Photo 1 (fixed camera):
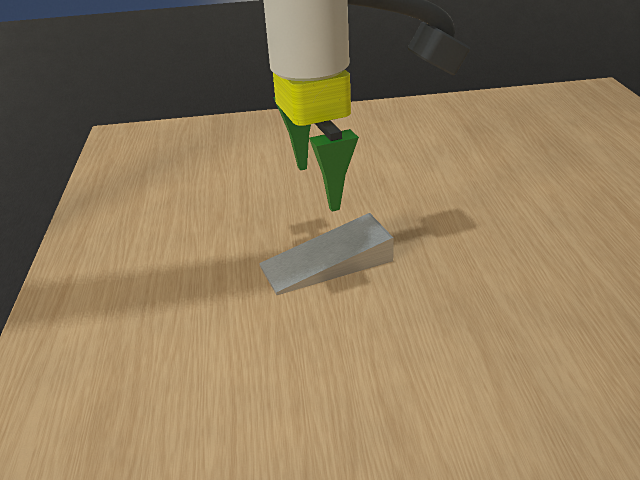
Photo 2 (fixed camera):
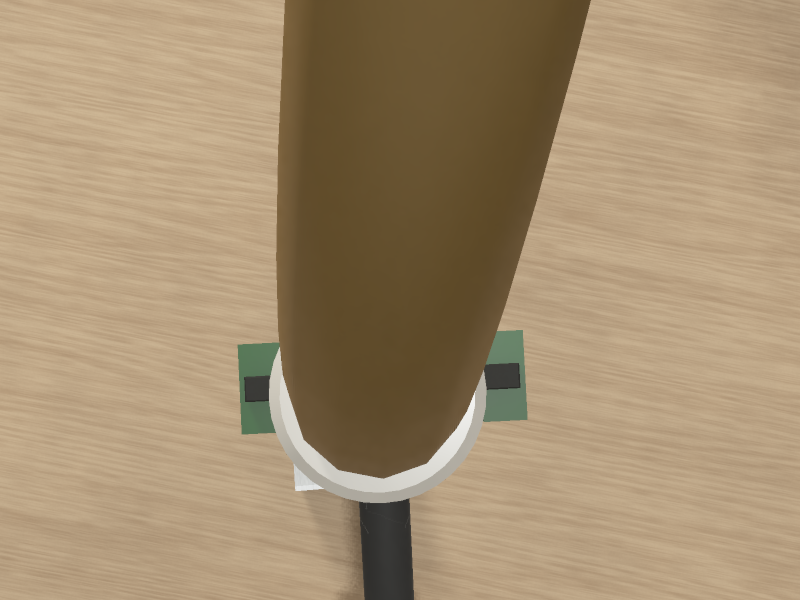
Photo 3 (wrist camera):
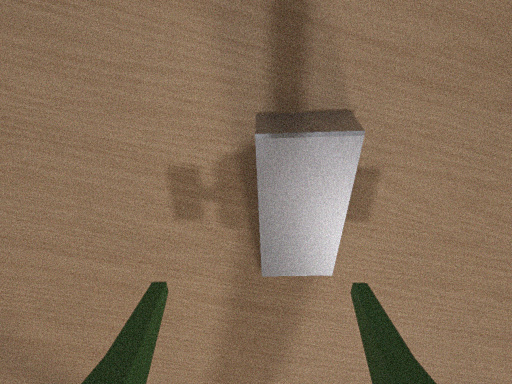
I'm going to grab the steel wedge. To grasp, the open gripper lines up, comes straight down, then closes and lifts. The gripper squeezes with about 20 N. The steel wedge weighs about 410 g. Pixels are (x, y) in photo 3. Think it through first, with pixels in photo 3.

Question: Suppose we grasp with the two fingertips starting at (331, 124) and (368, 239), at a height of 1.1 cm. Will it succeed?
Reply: Way in: a finger hits the steel wedge at (328, 131).
Answer: No.
